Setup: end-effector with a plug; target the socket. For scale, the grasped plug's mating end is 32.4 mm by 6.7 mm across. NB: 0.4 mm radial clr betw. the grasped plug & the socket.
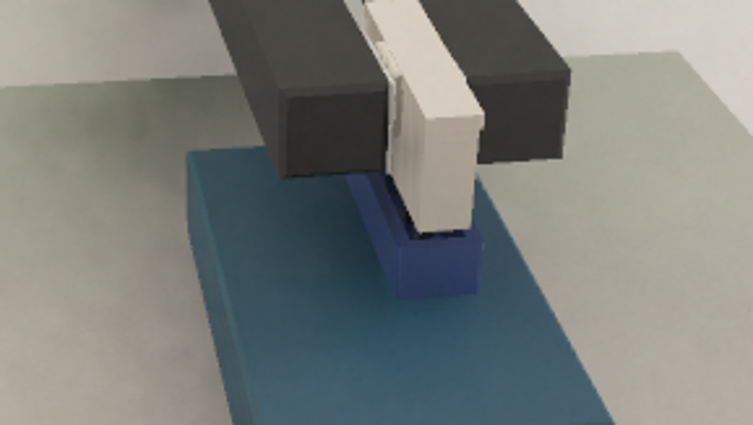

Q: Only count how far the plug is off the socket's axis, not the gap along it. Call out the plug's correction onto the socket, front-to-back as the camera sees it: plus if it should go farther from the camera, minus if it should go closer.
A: +7 mm
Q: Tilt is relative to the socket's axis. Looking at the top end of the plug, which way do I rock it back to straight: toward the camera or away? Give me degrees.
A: Away from the camera, 2°
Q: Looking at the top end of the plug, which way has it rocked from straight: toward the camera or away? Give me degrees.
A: Toward the camera, 2°
